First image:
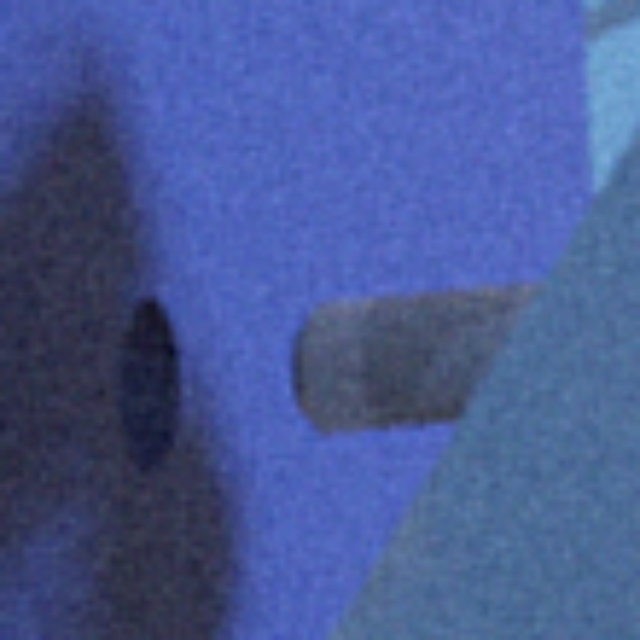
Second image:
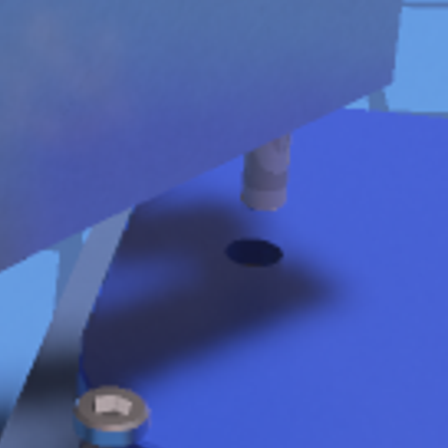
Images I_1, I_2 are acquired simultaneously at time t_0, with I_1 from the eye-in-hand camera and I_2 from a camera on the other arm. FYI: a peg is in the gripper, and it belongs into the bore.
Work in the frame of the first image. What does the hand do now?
It's lined up and straight, so push it straight in.
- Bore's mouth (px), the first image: (150, 384)
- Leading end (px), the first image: (305, 369)
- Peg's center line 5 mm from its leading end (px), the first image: (448, 356)
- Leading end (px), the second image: (262, 205)
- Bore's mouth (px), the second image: (253, 252)
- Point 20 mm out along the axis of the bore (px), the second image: (269, 62)
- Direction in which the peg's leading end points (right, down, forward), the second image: [-0.01, 0.85, 0.53]
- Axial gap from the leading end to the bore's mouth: 5.2 mm
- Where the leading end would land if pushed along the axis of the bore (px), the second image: (258, 253)
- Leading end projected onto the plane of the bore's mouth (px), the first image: (156, 384)
